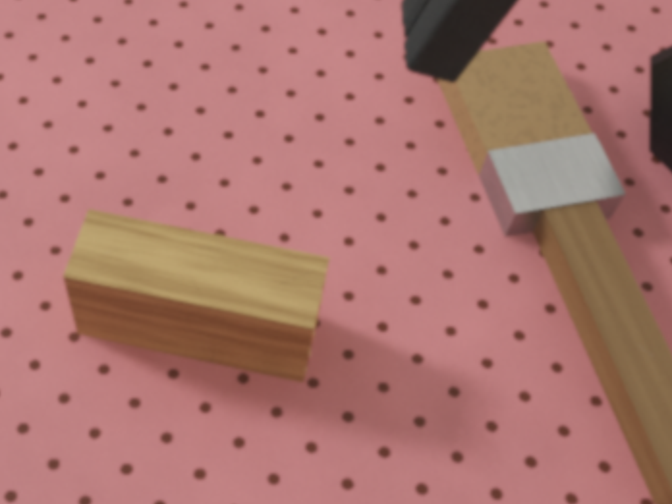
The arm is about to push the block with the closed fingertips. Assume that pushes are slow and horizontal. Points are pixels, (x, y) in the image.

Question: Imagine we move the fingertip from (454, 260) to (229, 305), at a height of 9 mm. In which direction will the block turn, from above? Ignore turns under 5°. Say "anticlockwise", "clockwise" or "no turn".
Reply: clockwise
